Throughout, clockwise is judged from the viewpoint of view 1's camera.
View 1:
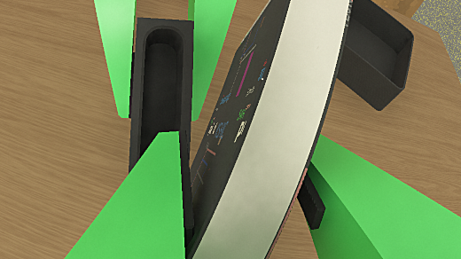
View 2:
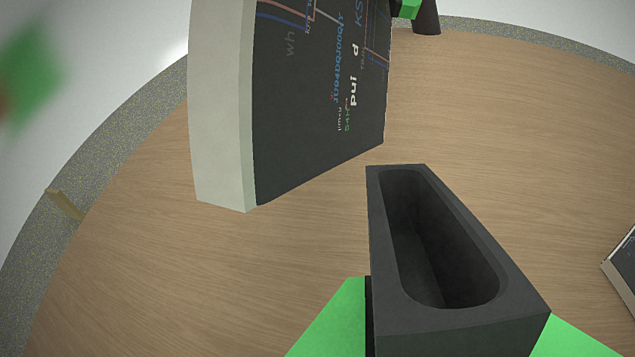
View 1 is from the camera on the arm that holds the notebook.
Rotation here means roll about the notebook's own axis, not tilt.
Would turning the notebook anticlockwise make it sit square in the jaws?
yes
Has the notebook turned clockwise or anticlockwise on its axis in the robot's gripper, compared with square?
clockwise
